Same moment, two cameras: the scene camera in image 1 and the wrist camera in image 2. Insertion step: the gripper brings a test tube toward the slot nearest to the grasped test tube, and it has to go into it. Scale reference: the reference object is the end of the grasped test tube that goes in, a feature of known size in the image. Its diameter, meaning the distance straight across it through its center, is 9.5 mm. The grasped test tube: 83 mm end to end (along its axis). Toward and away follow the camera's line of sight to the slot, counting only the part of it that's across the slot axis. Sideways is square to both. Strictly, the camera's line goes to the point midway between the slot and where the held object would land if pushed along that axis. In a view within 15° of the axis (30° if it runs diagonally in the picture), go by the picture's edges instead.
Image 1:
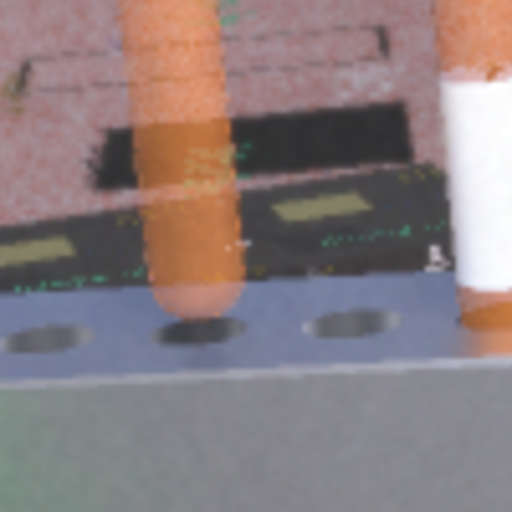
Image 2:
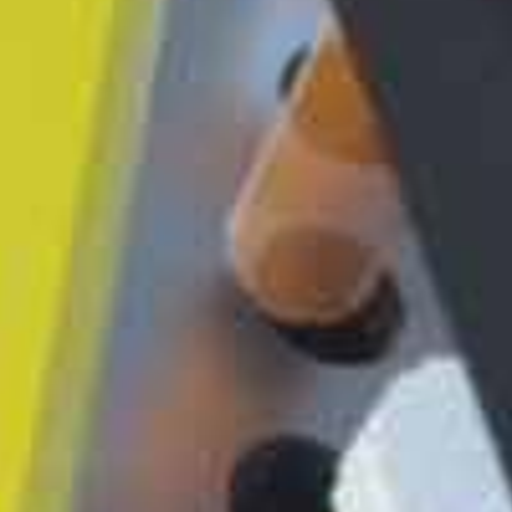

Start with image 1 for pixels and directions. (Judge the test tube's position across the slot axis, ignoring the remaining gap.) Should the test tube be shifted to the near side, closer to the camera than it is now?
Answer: No

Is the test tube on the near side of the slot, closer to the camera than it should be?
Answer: Yes

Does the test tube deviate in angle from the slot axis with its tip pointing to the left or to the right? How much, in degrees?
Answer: 0°

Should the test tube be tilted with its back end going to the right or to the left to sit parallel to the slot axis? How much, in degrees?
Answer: 0°
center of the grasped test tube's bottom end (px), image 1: (201, 318)
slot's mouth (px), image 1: (199, 331)
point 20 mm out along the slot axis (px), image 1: (178, 137)
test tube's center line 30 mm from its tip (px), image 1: (169, 22)
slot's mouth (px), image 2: (329, 295)
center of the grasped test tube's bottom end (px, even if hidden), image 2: (285, 279)
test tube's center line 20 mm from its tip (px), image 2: (358, 141)
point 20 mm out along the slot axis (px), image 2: (406, 160)
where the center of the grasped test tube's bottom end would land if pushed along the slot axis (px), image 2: (277, 294)
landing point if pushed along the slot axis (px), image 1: (204, 340)
